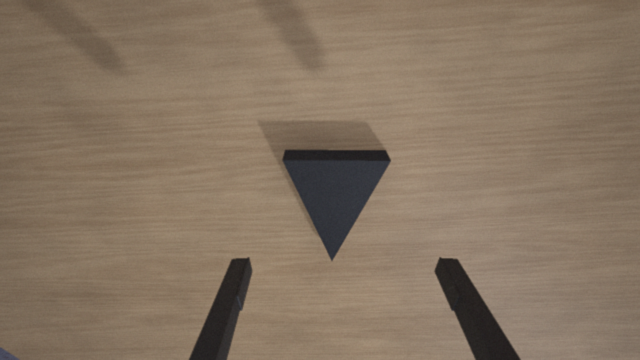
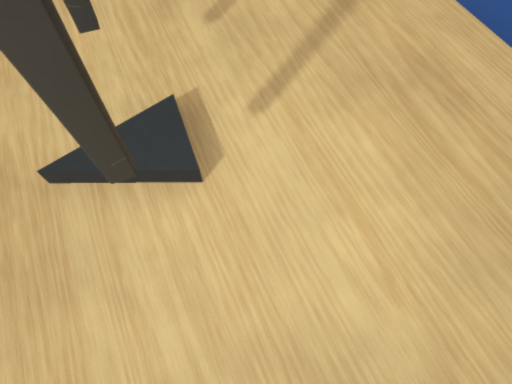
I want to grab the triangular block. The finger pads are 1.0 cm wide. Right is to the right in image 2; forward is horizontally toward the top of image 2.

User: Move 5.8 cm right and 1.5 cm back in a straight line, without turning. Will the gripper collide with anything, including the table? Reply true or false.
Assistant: false
